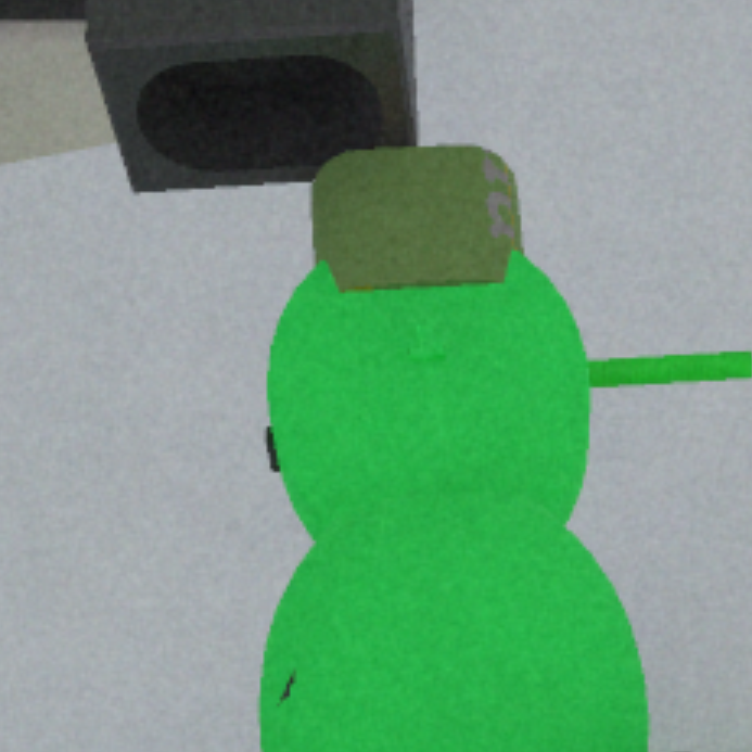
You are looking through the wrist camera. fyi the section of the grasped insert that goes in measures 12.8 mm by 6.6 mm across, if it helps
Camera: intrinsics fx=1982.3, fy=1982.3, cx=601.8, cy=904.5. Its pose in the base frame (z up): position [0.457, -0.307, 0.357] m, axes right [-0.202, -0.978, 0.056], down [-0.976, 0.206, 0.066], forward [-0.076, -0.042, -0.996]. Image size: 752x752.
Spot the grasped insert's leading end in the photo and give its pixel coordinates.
[413, 183]

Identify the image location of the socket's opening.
[260, 115]

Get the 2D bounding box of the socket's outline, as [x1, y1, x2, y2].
[136, 55, 382, 171]

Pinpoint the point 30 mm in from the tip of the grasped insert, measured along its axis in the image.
[446, 603]

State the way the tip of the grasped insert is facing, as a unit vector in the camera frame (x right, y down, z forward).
[-0.10, -0.92, 0.37]

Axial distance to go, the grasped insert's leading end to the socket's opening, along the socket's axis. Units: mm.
1 mm

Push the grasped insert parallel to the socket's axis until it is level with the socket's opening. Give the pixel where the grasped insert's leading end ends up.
[413, 176]

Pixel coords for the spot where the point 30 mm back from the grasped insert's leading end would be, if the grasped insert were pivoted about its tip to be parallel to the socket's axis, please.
[430, 591]

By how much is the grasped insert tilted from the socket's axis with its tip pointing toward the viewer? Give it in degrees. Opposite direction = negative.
3

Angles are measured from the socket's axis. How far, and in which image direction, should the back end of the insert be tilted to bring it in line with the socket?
2° to the left

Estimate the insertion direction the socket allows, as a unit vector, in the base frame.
[0.87, -0.13, -0.48]

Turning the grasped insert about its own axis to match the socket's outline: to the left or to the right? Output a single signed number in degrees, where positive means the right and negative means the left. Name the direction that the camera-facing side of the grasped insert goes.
-3

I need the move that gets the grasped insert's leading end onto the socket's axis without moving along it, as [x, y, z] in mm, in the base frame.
[3.8, 8.3, 4.6]

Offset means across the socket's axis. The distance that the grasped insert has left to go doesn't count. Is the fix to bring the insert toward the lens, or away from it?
Toward the lens, 5 mm.

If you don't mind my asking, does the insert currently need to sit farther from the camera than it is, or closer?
closer

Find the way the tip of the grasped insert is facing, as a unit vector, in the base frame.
[0.89, -0.11, -0.43]

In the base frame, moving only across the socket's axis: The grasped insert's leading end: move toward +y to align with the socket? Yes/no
yes
